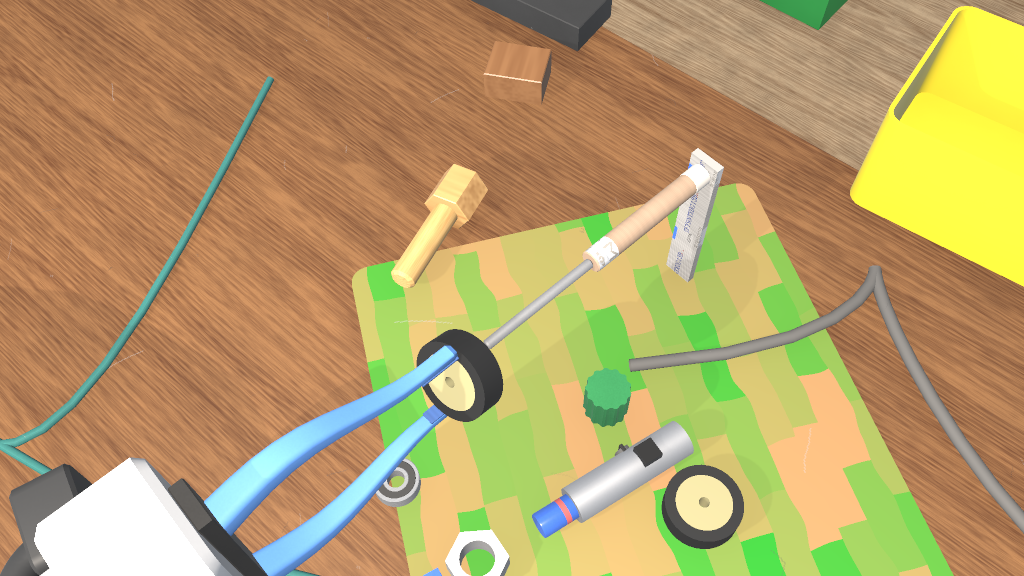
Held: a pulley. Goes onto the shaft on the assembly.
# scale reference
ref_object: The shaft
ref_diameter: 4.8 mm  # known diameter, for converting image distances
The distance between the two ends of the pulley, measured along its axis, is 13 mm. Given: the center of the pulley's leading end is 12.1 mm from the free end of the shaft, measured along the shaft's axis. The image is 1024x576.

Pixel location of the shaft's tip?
(486, 345)
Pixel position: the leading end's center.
(469, 368)
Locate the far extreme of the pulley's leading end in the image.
(448, 383)
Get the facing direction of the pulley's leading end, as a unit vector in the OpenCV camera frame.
[0.61, -0.39, 0.69]
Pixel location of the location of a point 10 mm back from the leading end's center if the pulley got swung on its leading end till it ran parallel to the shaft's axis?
(451, 382)
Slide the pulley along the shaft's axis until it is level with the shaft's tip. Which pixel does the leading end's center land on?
(491, 350)
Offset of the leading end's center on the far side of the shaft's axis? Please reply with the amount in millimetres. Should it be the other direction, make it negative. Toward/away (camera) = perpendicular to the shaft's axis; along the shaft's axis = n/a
-1.2
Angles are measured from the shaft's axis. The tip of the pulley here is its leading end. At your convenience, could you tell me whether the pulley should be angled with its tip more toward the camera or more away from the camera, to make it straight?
Toward
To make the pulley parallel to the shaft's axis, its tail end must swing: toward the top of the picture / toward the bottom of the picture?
Down
